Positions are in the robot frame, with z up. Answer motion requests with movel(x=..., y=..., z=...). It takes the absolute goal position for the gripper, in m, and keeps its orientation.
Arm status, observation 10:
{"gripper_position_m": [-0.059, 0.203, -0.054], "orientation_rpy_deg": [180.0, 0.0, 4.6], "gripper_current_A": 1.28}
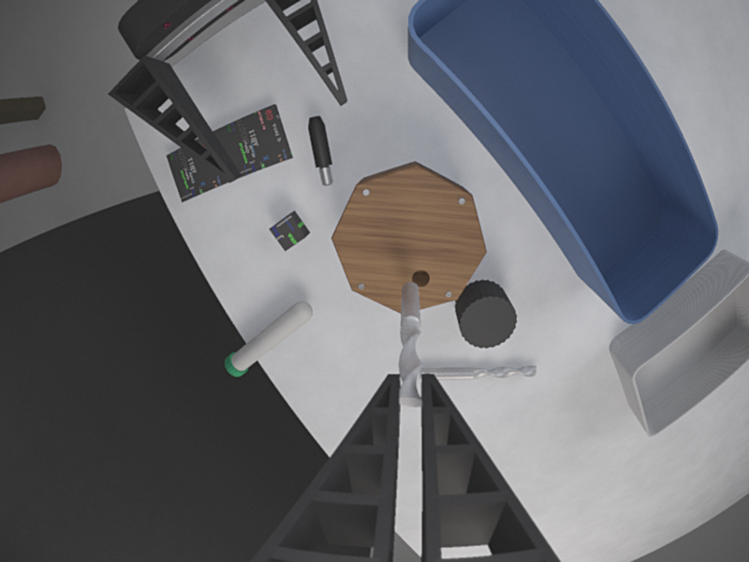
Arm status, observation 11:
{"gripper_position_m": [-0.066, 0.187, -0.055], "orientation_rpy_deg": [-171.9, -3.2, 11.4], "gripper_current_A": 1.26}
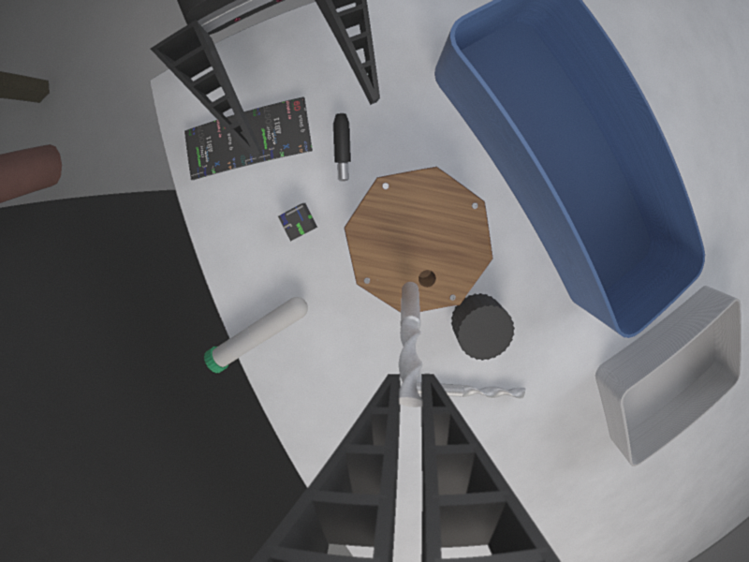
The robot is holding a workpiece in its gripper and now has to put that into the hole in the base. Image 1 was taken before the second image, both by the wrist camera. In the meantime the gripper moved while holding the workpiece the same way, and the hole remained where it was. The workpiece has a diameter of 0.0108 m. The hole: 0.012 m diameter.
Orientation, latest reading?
[-171.9, -3.2, 11.4]

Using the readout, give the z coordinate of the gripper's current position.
-0.055 m

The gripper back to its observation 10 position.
movel(x=-0.059, y=0.203, z=-0.054)

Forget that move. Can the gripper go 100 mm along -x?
movel(x=-0.166, y=0.187, z=-0.055)
